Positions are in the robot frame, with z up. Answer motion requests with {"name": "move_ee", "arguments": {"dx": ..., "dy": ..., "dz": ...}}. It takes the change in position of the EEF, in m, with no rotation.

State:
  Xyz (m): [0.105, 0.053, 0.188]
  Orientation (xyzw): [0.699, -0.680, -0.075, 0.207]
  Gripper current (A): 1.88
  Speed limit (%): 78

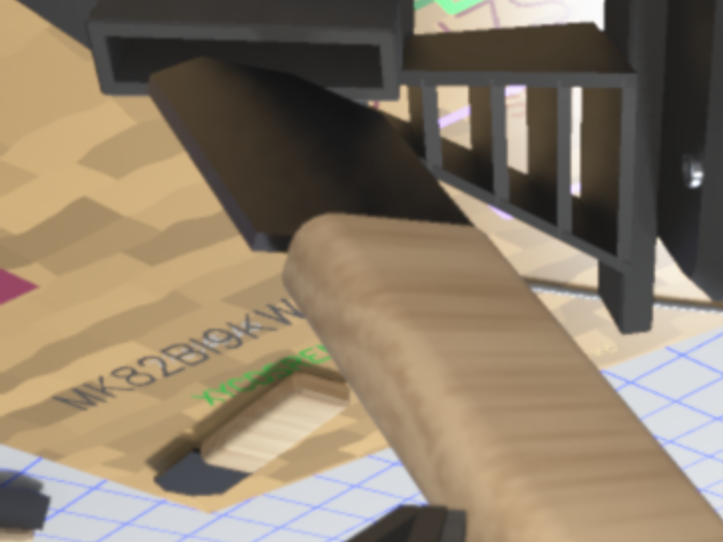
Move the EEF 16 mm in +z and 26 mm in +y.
{"name": "move_ee", "arguments": {"dx": 0.000, "dy": 0.026, "dz": 0.016}}
